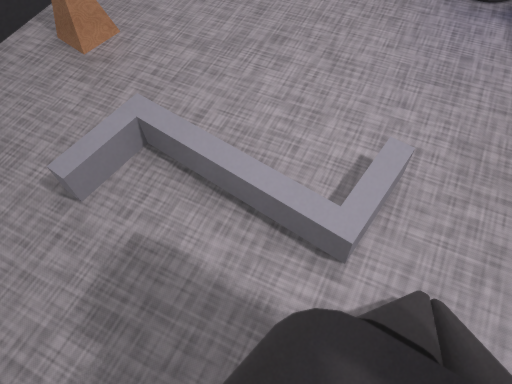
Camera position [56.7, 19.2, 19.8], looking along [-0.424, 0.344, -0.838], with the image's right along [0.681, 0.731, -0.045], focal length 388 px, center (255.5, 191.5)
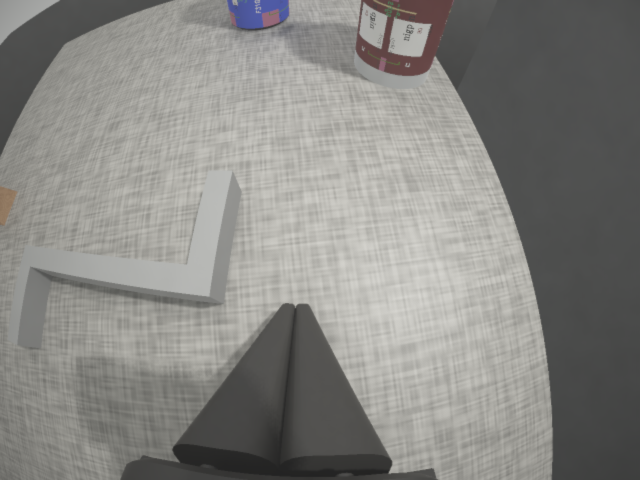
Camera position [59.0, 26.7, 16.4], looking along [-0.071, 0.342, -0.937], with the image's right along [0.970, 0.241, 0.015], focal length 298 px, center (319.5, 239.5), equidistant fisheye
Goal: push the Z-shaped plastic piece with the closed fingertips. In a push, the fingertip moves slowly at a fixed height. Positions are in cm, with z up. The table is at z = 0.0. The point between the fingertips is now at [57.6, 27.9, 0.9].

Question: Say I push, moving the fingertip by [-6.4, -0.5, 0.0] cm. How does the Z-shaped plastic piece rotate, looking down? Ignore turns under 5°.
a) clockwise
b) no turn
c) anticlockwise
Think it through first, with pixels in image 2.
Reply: The push goes from [296, 315] to [184, 291].
In image 2, it goes mostly left.
The center of mass is at [103, 271].
The push's line passes through the center of mass.
Pushing left, through the center of mass, slides it with almost no turn.
Answer: b

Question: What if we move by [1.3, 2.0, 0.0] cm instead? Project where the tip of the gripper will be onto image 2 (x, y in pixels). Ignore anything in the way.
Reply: [328, 285]
